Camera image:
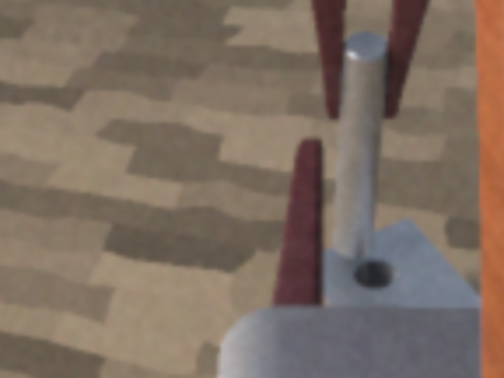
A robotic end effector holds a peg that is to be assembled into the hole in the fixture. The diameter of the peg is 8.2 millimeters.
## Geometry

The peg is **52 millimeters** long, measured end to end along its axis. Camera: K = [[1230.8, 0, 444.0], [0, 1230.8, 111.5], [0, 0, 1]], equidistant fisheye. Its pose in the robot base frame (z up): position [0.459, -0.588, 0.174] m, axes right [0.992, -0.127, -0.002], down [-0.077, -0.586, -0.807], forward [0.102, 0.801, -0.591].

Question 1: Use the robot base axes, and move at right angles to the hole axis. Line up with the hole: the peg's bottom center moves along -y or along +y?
-y

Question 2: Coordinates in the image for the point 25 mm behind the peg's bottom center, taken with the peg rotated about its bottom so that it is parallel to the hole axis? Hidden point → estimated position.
[346, 147]

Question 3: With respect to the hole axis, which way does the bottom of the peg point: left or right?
left

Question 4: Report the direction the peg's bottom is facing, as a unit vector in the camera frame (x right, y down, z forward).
[-0.10, 0.75, 0.65]

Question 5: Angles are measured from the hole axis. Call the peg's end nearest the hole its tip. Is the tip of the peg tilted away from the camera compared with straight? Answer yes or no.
yes

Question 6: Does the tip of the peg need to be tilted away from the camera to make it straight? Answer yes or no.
no

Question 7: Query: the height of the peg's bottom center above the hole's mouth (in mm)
3.1

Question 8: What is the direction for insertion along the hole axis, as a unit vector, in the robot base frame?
[0.00, 0.00, -1.00]

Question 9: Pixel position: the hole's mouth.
[375, 274]

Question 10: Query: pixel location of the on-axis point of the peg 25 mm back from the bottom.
[358, 155]

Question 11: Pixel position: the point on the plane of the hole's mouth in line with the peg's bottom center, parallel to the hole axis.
[353, 255]

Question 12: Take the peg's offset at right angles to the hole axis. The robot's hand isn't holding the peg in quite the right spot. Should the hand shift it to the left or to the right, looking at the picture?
It should shift it to the right.

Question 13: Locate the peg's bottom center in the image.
[352, 244]

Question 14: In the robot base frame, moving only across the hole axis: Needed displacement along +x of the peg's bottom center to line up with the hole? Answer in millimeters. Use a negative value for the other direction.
+4.0

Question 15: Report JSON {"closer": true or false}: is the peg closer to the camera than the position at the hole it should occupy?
{"closer": false}

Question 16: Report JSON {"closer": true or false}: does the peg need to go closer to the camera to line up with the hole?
{"closer": true}

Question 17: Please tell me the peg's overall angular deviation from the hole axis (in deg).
7
